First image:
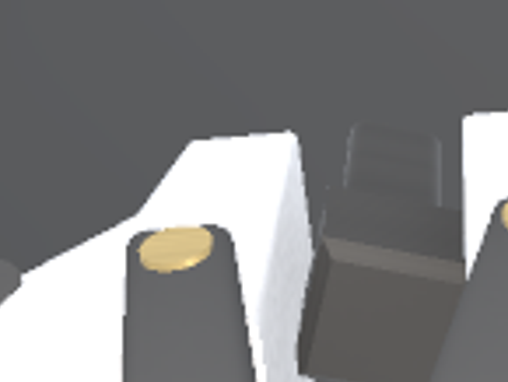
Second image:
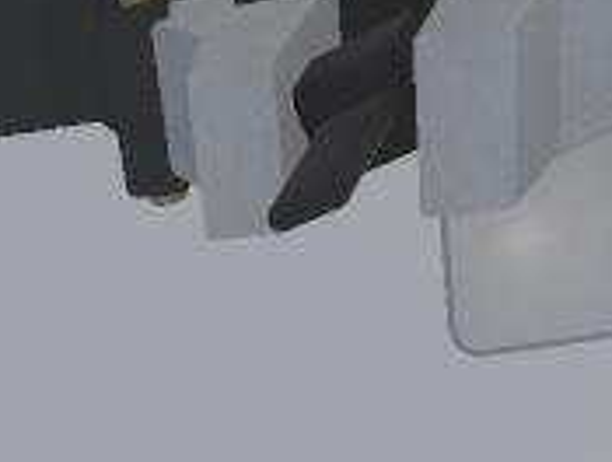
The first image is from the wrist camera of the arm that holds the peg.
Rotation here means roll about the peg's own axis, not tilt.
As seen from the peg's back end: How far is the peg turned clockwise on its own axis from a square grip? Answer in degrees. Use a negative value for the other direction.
18

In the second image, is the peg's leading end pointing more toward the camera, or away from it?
toward

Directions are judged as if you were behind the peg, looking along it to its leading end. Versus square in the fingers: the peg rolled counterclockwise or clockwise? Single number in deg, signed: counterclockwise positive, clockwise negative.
-18
